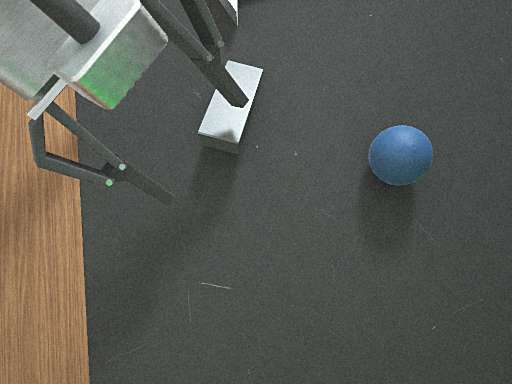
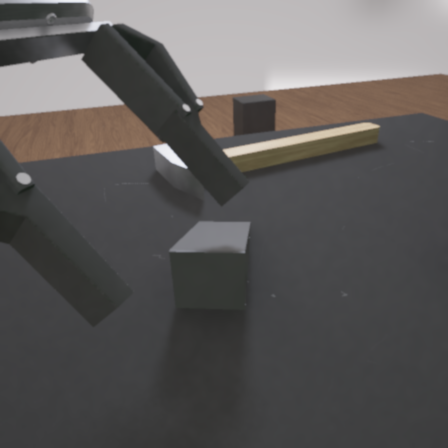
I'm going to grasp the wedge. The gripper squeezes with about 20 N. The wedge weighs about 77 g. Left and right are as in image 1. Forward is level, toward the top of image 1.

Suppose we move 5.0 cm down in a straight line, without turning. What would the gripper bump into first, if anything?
The wedge
